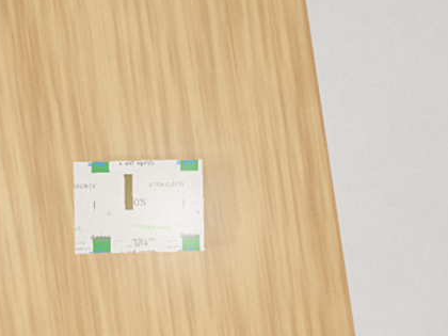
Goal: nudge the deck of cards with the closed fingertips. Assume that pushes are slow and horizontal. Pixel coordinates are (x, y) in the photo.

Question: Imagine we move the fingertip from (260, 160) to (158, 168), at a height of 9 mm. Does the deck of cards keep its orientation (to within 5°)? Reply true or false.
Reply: false
